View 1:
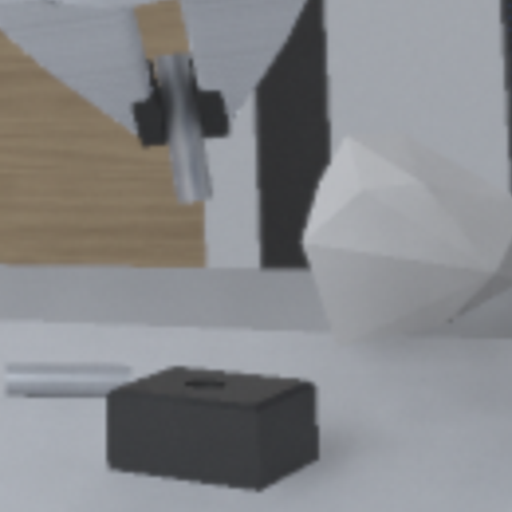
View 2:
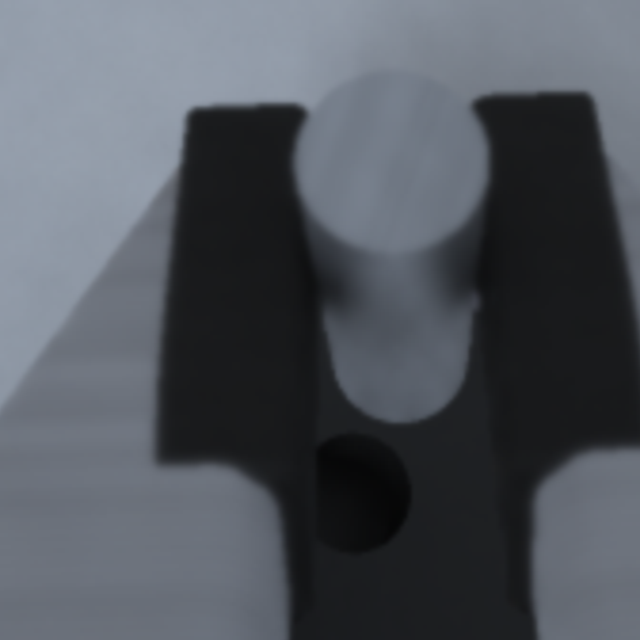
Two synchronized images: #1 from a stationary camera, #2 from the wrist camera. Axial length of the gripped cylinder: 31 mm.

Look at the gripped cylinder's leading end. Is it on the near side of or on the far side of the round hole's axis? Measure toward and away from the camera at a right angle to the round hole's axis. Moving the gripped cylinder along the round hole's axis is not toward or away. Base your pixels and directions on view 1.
Far side
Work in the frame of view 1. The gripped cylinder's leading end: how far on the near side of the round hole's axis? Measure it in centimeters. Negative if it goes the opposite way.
-0.31
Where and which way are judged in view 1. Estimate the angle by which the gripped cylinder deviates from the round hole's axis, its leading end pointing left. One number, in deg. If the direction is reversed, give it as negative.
-8
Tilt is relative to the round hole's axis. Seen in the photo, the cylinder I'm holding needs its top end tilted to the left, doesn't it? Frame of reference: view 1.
No
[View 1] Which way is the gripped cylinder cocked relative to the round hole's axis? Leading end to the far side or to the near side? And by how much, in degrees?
Near side, 3°
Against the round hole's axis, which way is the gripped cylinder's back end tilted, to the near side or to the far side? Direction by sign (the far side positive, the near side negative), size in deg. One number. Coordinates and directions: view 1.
3
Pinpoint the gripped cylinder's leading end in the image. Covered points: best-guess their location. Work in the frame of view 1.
x=195, y=200
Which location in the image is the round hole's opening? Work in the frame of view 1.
x=205, y=384
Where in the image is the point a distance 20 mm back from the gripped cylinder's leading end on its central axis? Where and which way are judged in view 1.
x=180, y=106
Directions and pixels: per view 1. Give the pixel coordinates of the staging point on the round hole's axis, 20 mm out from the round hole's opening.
x=202, y=285
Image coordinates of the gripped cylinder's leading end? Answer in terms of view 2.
x=400, y=353
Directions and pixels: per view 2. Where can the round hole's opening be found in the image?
x=354, y=492
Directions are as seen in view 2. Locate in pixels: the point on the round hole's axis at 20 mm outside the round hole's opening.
x=384, y=454
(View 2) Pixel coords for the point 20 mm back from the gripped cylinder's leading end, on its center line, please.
x=395, y=244
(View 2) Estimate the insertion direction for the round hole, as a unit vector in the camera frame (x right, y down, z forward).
[-0.10, 0.43, 0.90]
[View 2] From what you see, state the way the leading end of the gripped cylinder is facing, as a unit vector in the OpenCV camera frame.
[0.04, 0.48, 0.88]
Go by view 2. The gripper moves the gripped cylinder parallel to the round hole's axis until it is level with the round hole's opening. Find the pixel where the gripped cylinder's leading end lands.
x=340, y=450
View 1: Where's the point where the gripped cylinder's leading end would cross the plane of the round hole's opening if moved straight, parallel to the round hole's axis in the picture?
x=201, y=381
